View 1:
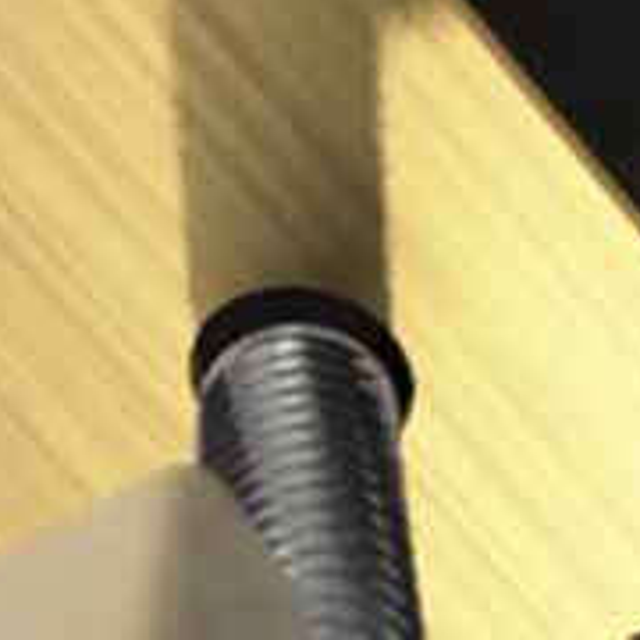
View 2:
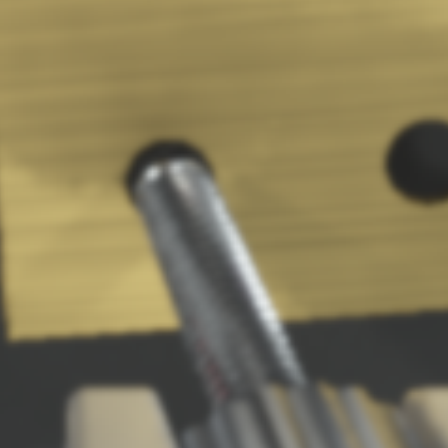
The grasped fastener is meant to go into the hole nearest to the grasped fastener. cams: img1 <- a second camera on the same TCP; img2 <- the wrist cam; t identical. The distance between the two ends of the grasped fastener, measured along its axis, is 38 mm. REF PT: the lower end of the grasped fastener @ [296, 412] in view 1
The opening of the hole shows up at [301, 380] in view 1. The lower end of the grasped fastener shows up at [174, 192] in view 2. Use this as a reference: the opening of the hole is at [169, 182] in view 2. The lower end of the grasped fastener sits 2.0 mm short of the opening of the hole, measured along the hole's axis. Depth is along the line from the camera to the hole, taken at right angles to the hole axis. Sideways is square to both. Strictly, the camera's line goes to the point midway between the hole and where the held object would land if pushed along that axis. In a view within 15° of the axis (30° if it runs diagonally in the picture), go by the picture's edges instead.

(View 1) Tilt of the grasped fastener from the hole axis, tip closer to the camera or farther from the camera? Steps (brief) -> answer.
Tip at [296, 412]
10 mm back along its center line: [305, 564]
If it were straight, that would be at [252, 601]
The difference has a component of 42.9 px closer to the camera
At about 21.72 px/mm, that's 42.9 / 21.72 = 2.0 mm
Its tail end leans asin(2.0 / 10) = 12° that way, so its tip points farther from the camera
Answer: Farther
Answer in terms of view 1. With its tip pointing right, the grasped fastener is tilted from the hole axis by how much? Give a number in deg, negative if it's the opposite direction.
-9
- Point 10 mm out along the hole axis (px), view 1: [258, 564]
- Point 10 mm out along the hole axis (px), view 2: [195, 229]
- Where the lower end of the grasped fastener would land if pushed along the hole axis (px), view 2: [170, 183]
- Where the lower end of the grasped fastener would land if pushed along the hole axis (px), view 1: [304, 378]
